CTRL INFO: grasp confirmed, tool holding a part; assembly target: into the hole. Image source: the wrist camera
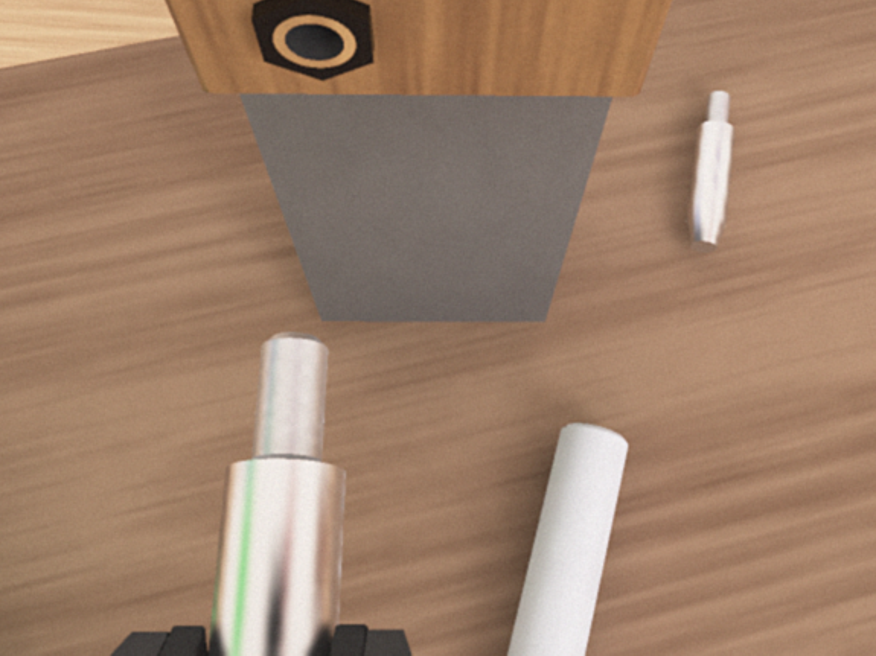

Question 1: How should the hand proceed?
It's lined up and straight, so slide it straight in.
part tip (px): (295, 339)
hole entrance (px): (314, 42)
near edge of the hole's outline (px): (316, 23)
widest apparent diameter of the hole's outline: 60 px
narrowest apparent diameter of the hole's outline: 37 px
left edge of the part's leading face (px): (272, 338)
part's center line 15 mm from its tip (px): (282, 522)
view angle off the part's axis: 71°
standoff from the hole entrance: 30.3 mm
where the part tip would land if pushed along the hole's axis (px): (316, 42)
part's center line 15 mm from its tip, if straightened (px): (282, 522)
